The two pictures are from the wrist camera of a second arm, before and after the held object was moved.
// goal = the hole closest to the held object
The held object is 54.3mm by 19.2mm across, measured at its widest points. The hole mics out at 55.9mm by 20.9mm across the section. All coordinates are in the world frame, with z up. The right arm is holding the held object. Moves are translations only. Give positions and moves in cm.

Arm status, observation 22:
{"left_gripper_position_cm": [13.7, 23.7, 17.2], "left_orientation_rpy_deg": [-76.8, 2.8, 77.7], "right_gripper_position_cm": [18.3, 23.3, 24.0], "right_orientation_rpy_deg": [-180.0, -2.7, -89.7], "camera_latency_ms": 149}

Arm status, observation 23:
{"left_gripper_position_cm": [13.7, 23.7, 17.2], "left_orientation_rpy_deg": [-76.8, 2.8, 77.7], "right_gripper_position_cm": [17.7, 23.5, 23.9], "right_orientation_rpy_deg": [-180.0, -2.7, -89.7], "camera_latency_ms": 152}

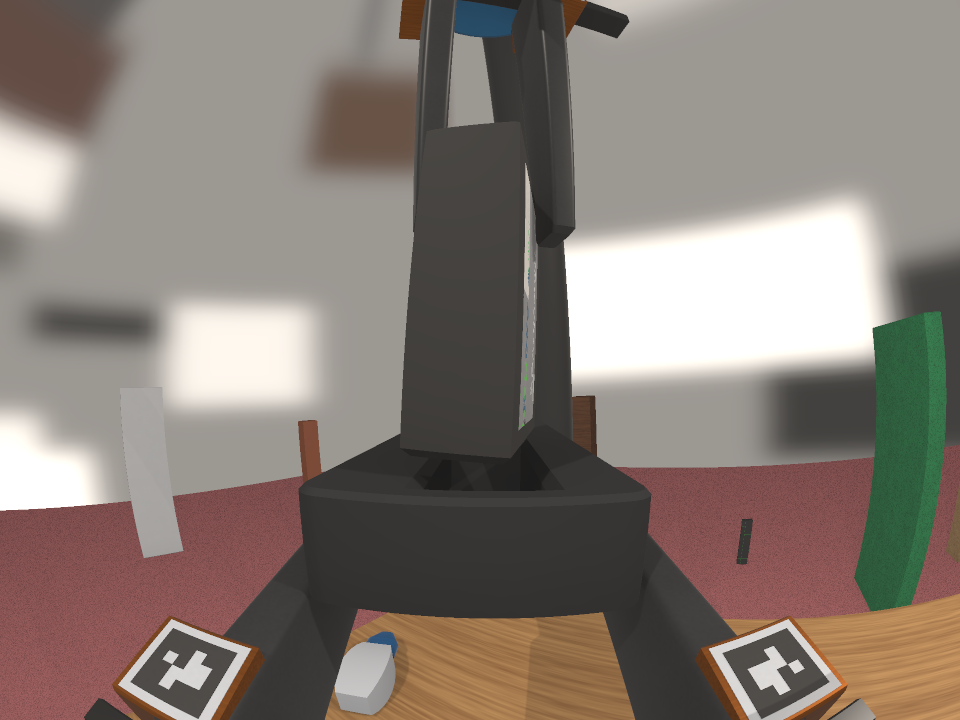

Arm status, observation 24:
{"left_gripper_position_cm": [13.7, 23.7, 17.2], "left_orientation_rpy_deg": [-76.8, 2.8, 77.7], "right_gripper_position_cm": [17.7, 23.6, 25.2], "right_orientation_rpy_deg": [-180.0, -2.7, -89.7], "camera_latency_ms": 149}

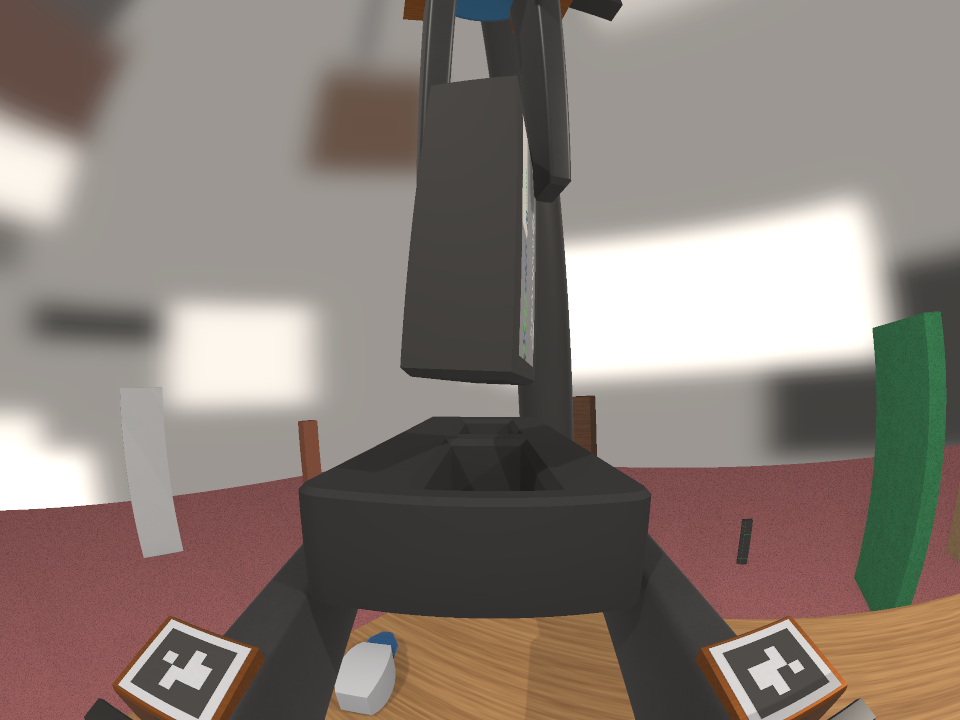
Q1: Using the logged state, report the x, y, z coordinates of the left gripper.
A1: [13.7, 23.7, 17.2]
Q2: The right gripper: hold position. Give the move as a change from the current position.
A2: [0.0, 0.0, 0.0]
